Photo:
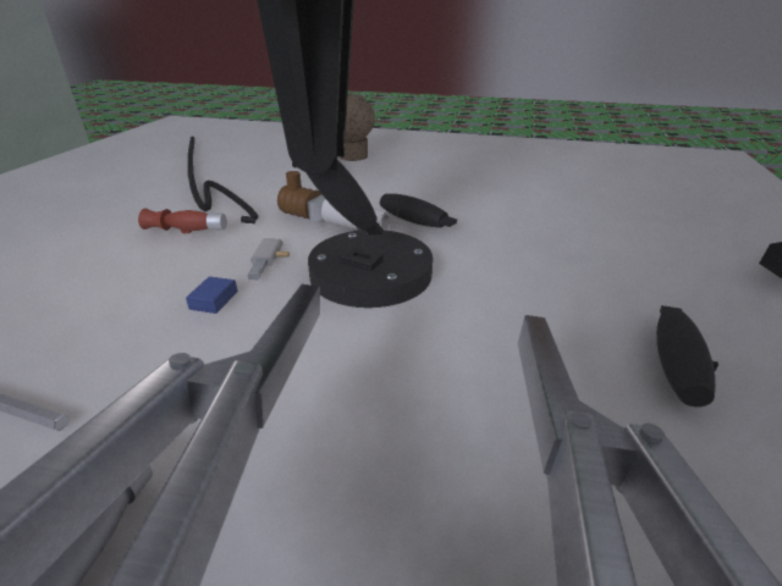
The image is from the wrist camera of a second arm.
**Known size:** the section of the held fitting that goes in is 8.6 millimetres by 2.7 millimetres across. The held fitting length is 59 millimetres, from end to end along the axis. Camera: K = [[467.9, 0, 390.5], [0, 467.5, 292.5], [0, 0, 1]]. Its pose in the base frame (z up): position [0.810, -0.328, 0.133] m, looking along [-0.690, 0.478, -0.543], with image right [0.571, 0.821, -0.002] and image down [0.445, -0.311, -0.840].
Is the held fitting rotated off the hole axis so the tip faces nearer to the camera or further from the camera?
Further

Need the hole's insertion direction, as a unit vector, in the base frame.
[0.00, 0.00, -1.00]

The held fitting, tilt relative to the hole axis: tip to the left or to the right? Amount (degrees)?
Right, 32 degrees

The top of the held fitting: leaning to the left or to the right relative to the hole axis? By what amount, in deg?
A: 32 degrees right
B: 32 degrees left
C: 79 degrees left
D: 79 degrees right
B

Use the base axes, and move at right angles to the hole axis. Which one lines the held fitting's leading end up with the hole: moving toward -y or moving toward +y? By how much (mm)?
-y, 8.8 mm

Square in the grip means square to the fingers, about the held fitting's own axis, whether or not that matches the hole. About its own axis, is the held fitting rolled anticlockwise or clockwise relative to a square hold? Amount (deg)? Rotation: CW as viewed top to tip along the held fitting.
Hard to tell from this view: somewhere between 46 degrees clockwise and 11 degrees clockwise. A closer look or another angle would help.

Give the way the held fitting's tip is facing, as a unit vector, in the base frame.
[0.11, 0.56, -0.82]

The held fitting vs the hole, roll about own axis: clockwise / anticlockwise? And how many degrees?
Hard to tell from this view: probably between 25 degrees clockwise and 11 degrees anticlockwise. I'd look again from closer, or from another side.

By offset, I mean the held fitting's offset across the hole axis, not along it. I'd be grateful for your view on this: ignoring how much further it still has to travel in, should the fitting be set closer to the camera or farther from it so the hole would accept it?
closer

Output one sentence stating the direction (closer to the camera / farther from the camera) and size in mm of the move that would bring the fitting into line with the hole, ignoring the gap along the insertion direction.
Move it 3.8 mm closer to the camera.

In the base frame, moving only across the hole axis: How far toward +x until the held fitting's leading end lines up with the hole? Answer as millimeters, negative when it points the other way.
-1.0

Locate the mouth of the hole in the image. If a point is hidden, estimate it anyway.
[362, 255]

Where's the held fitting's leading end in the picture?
[376, 232]

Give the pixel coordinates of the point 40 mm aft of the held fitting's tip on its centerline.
[330, 177]

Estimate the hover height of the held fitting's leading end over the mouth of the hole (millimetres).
11.1 mm

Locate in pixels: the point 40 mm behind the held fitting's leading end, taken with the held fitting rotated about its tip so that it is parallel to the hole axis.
[375, 156]

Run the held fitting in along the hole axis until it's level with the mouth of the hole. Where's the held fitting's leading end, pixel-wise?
[377, 251]
